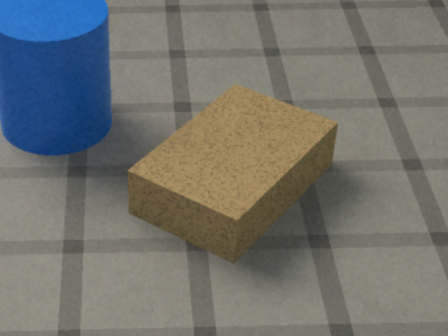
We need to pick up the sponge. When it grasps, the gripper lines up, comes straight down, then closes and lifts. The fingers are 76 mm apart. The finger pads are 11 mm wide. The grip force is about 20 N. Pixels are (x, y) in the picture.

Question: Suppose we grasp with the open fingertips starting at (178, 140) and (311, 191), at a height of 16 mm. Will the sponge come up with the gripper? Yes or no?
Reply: Yes
